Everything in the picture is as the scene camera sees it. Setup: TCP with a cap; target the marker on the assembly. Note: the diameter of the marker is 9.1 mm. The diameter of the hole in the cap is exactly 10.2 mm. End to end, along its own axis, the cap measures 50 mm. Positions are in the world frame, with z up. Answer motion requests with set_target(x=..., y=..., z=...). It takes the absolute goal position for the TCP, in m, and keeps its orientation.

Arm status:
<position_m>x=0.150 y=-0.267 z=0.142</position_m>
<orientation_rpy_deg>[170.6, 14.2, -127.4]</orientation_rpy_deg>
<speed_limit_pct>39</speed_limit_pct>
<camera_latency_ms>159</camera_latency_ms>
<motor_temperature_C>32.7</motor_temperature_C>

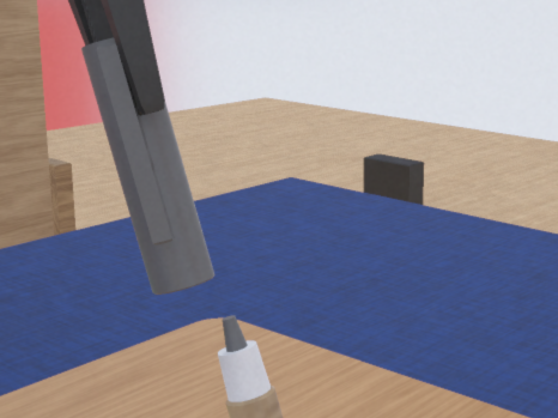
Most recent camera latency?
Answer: 159 ms

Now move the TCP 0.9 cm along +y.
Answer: set_target(x=0.150, y=-0.258, z=0.142)
